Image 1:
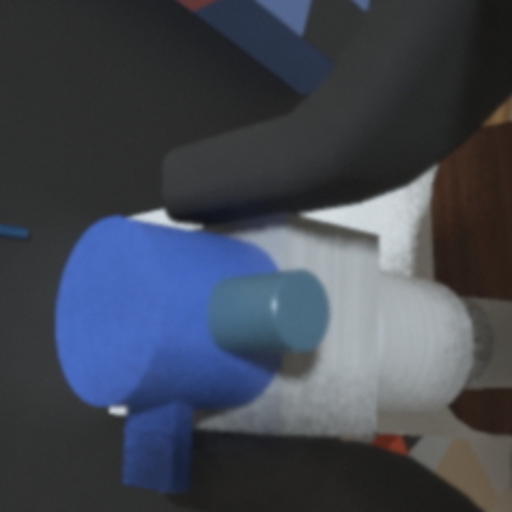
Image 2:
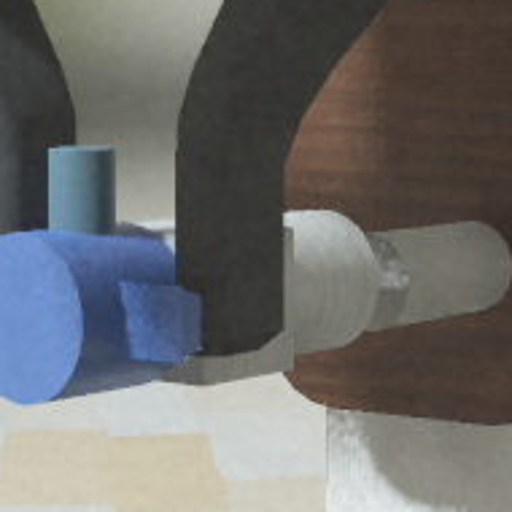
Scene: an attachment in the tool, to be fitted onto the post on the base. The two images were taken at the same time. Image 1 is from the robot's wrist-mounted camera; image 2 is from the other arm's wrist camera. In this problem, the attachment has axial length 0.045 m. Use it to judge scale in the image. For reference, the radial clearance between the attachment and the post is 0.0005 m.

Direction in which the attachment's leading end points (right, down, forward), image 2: [0.56, -0.03, 0.83]
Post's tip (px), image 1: (456, 342)
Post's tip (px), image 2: (368, 282)
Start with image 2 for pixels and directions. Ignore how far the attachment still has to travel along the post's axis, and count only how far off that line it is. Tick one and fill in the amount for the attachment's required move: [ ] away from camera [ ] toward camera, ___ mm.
Away from camera, 1.1 mm
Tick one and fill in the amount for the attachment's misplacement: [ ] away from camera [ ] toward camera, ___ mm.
Toward camera, 1.1 mm
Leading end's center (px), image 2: (325, 278)
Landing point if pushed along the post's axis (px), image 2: (374, 271)
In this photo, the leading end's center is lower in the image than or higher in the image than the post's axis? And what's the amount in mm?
Higher, 1.2 mm
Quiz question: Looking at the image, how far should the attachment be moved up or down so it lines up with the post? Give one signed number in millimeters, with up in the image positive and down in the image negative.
-1.2 mm
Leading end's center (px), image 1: (419, 348)
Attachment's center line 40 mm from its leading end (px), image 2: (62, 313)
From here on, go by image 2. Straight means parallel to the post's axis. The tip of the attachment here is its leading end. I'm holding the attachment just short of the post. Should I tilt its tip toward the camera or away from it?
Away from the camera.
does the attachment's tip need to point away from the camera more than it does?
yes
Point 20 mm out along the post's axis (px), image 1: (357, 339)
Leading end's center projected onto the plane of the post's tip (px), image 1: (465, 349)
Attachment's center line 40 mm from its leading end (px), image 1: (153, 316)
